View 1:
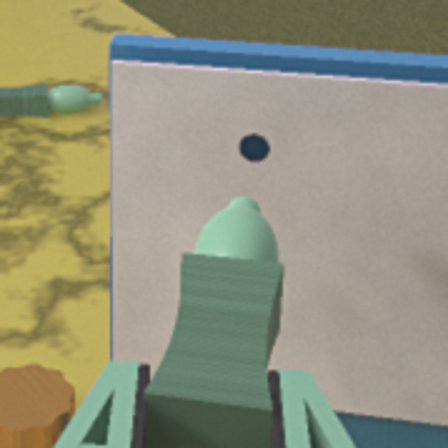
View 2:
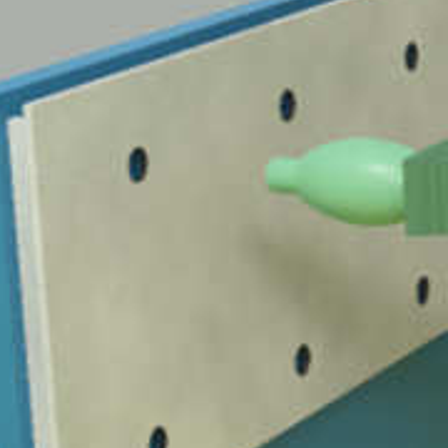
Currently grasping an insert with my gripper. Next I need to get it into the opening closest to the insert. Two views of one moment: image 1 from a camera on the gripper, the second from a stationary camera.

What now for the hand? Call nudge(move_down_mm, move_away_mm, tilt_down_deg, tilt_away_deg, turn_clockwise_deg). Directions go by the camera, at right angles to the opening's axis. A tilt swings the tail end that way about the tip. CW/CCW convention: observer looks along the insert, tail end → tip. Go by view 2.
nudge(0.0, -0.1, 0, 0, 0)
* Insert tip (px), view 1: (244, 209)
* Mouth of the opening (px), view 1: (254, 148)
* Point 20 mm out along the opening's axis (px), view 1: (247, 188)
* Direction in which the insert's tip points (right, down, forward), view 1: [0.19, -0.33, 0.93]
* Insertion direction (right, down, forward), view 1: [0.19, -0.33, 0.93]
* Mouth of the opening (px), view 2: (137, 164)
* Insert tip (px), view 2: (274, 175)
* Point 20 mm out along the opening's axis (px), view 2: (229, 171)
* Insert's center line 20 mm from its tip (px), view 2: (376, 182)
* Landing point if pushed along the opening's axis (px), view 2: (138, 164)
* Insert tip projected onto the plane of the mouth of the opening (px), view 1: (254, 148)

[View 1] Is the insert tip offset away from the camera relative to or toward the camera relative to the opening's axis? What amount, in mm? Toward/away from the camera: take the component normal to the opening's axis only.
0.0 mm
